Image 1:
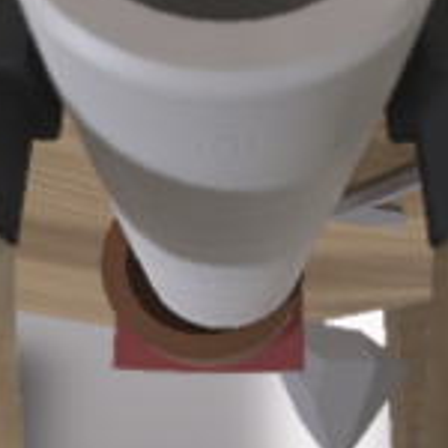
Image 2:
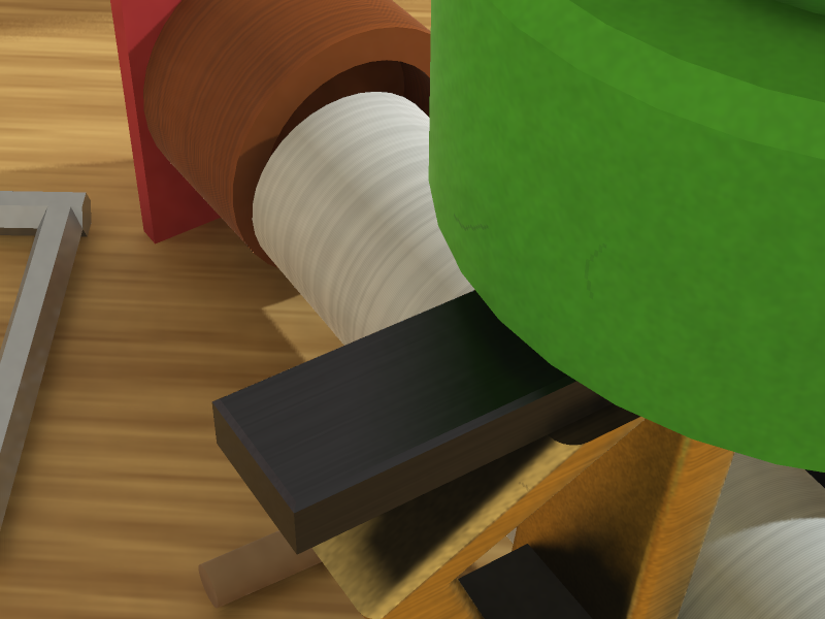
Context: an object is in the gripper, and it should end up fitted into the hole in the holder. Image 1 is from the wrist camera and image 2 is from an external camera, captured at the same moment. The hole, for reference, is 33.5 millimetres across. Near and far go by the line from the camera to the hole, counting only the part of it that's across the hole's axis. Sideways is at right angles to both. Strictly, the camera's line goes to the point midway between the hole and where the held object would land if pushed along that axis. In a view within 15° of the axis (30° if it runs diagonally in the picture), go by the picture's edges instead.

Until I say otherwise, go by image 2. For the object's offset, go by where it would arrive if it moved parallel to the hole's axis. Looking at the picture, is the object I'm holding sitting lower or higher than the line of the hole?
lower
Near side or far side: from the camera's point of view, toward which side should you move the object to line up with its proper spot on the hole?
Far side
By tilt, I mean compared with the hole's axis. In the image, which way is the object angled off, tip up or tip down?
Tip up
